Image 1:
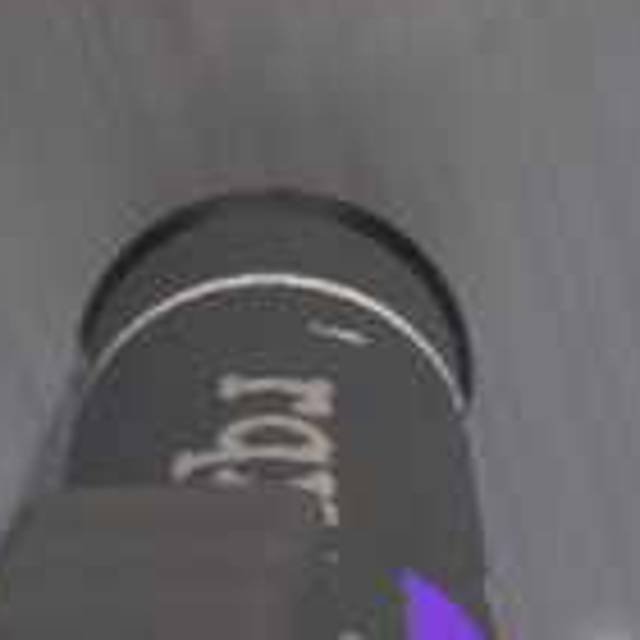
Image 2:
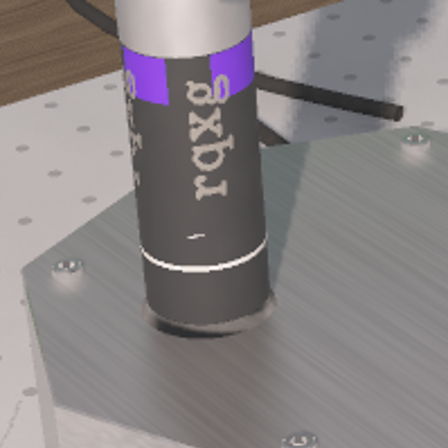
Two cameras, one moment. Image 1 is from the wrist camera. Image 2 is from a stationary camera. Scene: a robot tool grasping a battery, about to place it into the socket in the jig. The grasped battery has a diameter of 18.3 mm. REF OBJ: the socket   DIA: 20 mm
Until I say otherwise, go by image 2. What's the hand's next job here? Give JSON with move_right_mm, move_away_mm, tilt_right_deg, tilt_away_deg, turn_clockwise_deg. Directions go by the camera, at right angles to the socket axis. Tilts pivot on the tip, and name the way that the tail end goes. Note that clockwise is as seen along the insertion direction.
{"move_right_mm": -0.1, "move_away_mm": 0.3, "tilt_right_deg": 0, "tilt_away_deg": 0, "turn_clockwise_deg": 0}
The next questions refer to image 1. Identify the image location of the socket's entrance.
[275, 377]
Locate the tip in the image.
[274, 384]
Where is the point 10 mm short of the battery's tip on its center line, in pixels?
[272, 470]
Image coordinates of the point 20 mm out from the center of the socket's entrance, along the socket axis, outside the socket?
[270, 557]
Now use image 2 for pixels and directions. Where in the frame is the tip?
[208, 295]
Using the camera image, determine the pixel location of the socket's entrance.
[208, 304]
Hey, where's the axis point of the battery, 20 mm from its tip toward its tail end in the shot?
[197, 171]
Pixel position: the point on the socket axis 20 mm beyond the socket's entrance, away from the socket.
[197, 181]
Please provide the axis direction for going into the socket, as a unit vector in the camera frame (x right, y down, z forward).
[0.05, 0.78, 0.62]
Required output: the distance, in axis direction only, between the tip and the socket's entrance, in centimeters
0.2 cm
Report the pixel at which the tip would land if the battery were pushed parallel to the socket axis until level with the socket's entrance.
[209, 305]
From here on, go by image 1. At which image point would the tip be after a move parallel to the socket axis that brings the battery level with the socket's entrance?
[274, 371]
